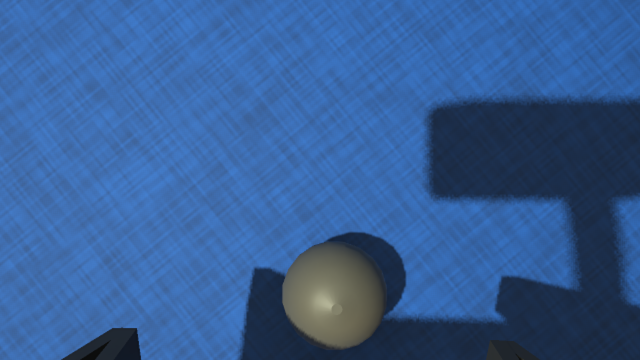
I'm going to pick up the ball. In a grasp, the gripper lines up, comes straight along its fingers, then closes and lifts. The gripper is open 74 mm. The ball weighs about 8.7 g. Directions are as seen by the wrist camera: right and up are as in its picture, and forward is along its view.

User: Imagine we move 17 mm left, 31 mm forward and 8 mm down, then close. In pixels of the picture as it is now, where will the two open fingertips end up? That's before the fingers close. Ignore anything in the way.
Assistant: (127, 332) and (384, 341)

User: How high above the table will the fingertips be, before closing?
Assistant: 16 mm

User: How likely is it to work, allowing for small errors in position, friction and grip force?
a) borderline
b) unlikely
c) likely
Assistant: b
